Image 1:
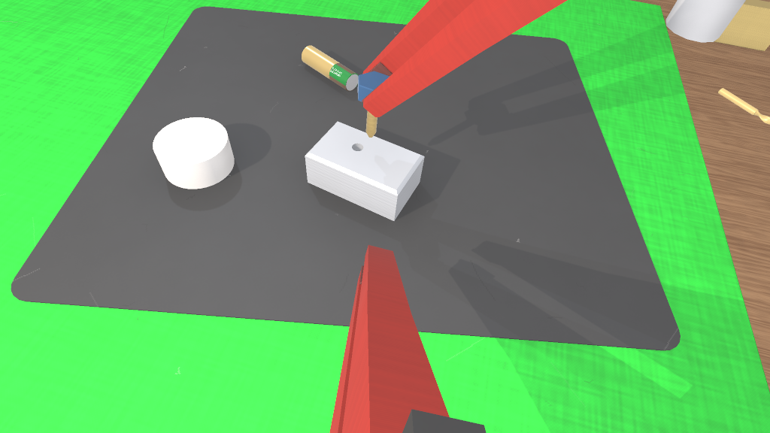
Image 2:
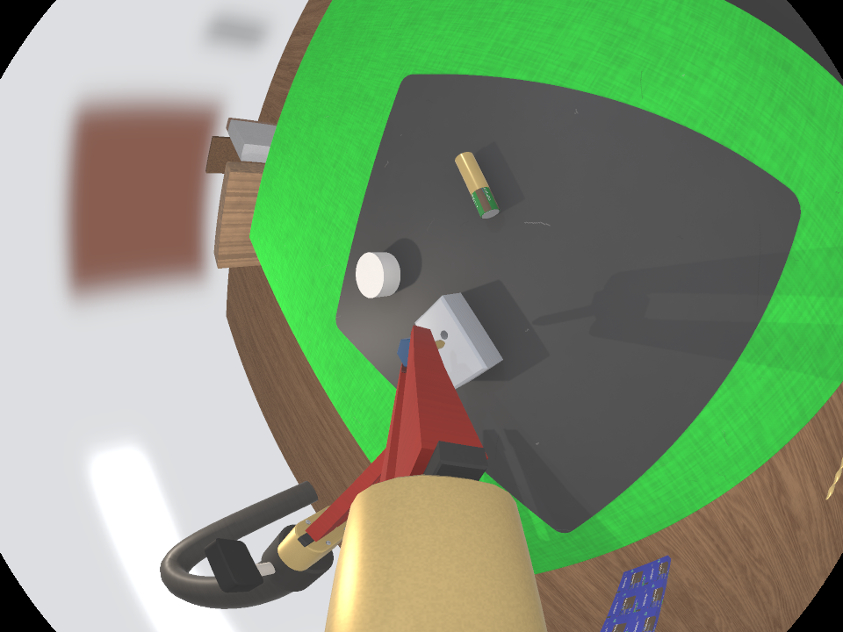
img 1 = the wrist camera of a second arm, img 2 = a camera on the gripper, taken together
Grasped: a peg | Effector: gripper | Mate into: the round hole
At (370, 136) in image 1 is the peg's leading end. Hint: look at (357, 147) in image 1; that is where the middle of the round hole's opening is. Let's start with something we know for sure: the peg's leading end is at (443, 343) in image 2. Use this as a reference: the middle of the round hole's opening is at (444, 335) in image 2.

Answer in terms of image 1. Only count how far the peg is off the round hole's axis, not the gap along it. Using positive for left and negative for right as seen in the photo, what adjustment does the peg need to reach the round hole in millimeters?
+7.2 mm
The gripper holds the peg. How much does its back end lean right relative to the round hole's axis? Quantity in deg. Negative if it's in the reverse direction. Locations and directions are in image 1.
1
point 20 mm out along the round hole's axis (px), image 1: (358, 120)
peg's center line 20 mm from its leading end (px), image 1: (373, 106)
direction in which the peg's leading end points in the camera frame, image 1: [-0.09, 0.66, 0.74]
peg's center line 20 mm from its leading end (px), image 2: (424, 348)
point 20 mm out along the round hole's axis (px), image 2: (425, 340)
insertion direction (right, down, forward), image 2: [0.67, -0.14, 0.73]
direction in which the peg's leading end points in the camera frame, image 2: [0.64, -0.10, 0.76]
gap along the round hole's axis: 9.0 mm
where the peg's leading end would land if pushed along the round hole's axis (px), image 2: (451, 340)
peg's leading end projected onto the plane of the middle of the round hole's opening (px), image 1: (369, 148)
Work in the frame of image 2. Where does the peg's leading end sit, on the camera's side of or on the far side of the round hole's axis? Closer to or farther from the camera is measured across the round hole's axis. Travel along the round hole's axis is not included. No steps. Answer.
camera's side
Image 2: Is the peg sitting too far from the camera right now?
No
